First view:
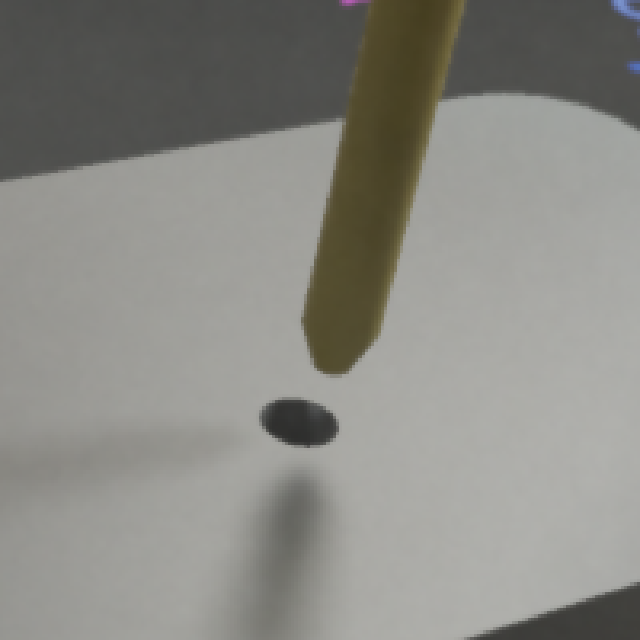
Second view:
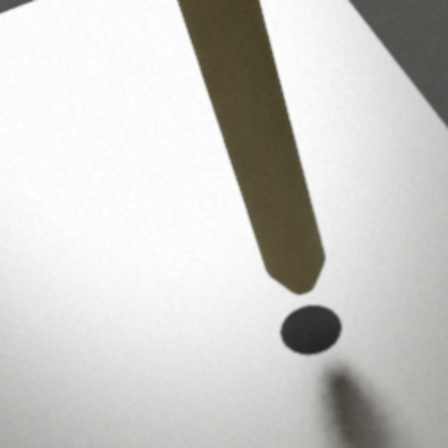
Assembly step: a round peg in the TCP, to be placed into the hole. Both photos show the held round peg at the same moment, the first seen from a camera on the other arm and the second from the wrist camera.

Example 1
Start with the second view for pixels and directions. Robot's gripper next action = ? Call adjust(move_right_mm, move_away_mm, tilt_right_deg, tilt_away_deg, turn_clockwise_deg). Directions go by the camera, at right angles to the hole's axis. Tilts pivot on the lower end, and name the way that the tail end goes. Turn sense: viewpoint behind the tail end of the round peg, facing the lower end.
adjust(-0.4, -1.3, 0, 0, 0)
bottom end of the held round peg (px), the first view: (331, 364)
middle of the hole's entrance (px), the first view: (299, 422)
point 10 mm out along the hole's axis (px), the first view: (325, 307)
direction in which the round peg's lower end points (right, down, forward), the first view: [-0.08, 0.73, 0.68]
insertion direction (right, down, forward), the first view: [-0.08, 0.73, 0.68]
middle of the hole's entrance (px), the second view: (311, 329)
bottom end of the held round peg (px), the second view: (301, 283)
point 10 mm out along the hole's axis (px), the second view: (291, 262)
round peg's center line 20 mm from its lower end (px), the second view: (254, 121)
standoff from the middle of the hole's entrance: 5 mm
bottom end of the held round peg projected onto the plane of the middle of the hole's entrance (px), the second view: (311, 318)
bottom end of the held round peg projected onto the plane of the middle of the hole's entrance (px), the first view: (317, 423)
